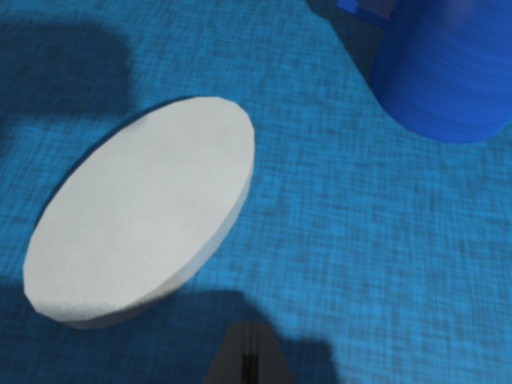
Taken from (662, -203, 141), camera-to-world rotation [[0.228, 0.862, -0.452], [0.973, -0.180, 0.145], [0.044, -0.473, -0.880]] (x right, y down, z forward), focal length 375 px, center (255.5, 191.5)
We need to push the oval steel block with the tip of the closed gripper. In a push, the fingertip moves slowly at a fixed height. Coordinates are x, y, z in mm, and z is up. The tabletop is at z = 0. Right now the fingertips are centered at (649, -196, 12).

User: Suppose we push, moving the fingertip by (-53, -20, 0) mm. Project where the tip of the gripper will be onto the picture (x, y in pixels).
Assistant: (166, 209)

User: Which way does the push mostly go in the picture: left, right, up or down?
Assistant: up

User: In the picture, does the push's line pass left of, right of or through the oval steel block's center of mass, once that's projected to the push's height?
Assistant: Through it

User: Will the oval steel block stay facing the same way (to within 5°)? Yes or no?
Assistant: Yes

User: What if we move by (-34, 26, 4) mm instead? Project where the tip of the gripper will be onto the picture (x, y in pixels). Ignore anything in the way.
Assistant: (300, 227)
